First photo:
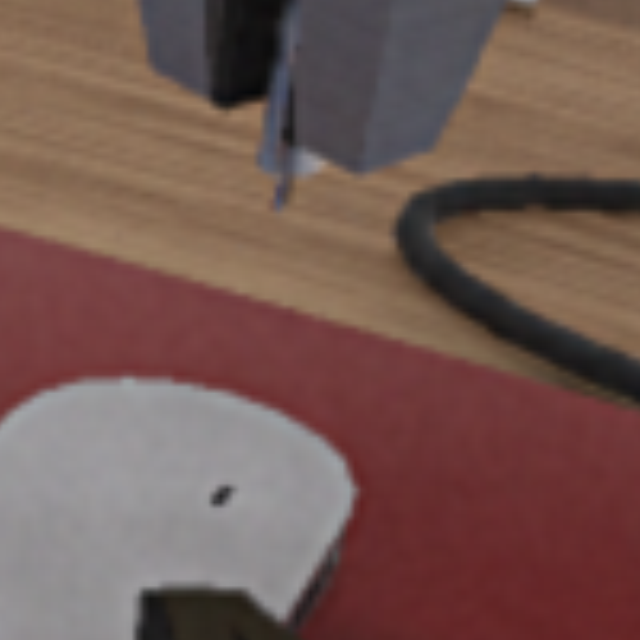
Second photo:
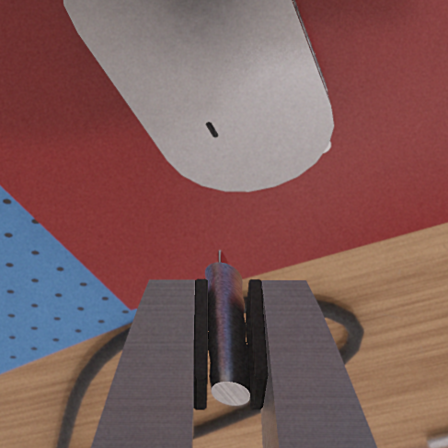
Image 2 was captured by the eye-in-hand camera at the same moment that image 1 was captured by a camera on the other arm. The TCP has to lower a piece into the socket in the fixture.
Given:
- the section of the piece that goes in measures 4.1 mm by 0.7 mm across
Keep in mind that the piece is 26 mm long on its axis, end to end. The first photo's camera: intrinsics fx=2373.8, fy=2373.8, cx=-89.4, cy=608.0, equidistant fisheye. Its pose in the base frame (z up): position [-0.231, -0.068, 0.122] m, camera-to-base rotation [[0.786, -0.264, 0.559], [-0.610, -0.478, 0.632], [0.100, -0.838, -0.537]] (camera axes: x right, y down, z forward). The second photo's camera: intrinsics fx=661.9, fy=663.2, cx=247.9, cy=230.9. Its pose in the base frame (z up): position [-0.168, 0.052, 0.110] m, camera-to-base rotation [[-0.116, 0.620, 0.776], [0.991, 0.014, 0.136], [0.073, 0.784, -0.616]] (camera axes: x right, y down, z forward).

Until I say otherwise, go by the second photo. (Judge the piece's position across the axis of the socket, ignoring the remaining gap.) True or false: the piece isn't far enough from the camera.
False

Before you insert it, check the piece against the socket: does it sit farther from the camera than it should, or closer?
Farther

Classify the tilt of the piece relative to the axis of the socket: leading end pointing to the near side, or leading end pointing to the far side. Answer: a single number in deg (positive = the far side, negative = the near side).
0

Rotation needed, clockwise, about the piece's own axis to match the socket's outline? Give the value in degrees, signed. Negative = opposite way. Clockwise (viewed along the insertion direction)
-2

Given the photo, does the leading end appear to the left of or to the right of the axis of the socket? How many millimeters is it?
Right, 1 mm

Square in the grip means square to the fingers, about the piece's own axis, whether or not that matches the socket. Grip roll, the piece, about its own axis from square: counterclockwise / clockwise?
Counterclockwise
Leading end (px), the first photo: (281, 207)
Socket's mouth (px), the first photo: (221, 496)
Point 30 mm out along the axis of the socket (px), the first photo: (274, 212)
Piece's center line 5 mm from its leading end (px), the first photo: (290, 157)
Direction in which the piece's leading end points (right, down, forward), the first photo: [-0.10, 0.84, 0.54]
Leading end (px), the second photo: (222, 255)
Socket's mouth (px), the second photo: (212, 129)
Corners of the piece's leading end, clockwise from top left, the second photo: (217, 250), (220, 250), (227, 260), (224, 261)
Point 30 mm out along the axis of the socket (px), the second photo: (219, 250)
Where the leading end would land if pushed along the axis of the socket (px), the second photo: (215, 136)
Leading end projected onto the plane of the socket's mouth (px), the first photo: (228, 488)

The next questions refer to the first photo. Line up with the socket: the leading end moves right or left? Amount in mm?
Left, 1 mm
